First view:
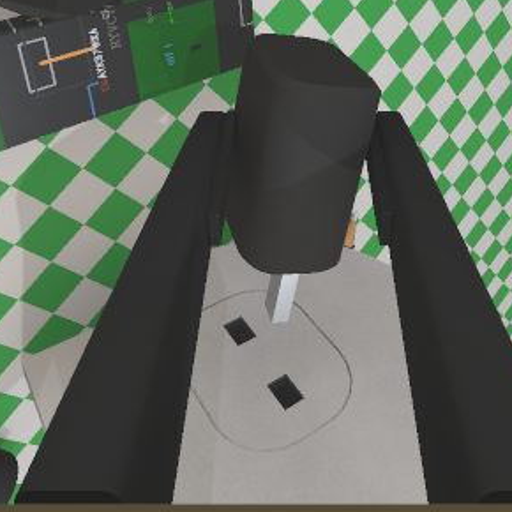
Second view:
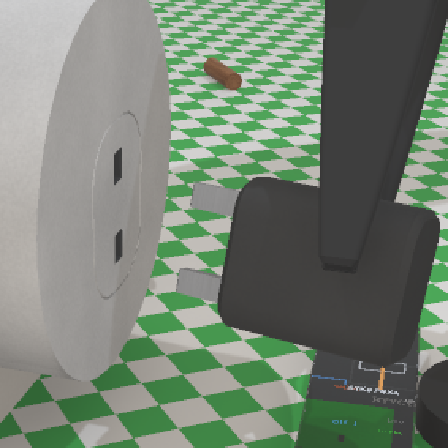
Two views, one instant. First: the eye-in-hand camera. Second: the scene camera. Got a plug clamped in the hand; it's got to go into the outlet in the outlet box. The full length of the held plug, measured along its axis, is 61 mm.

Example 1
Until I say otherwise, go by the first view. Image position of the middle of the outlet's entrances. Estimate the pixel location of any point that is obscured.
[261, 359]

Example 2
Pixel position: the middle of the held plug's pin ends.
[263, 284]

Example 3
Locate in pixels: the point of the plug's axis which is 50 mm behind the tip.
[302, 103]

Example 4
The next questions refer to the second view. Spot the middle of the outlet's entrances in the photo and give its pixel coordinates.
[118, 206]

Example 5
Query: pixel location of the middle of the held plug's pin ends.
[187, 237]

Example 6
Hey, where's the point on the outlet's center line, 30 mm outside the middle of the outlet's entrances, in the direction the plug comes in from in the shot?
[229, 221]

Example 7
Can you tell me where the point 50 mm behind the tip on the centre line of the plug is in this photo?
[370, 280]

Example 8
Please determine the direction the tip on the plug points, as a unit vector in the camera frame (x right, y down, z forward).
[-0.88, -0.28, 0.39]

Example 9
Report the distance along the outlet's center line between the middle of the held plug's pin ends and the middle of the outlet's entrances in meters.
0.0198 m

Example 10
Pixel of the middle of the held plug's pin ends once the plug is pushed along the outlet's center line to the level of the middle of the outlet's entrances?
[114, 227]

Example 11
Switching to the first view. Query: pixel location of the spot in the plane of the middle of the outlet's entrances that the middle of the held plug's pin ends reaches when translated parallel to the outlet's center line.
[262, 342]

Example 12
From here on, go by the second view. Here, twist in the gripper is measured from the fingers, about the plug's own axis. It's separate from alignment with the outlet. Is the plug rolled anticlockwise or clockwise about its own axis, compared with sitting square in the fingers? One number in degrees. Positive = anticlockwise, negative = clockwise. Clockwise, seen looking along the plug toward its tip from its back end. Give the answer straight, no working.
+19.0

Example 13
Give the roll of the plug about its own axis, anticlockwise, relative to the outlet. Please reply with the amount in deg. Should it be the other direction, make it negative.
-17.3

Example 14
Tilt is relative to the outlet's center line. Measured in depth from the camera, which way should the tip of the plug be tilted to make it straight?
Toward the camera

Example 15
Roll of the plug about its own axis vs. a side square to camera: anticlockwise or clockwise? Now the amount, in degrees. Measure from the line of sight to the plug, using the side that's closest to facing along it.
Anticlockwise, 7.9 deg

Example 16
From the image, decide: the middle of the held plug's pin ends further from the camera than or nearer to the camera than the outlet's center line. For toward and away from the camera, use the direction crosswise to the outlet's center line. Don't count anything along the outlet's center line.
Nearer

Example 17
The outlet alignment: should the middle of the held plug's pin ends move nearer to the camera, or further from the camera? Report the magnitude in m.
Further, 0.0011 m

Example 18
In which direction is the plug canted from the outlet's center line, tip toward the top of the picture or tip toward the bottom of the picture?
Up

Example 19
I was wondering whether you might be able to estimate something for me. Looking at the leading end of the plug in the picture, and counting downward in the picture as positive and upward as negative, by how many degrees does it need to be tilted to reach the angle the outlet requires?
+4.5°

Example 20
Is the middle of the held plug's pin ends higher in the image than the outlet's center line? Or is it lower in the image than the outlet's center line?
Lower

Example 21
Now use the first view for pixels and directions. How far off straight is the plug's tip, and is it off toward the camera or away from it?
6.4°, toward the camera

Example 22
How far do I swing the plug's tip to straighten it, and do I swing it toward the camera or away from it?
6.4°, away from the camera
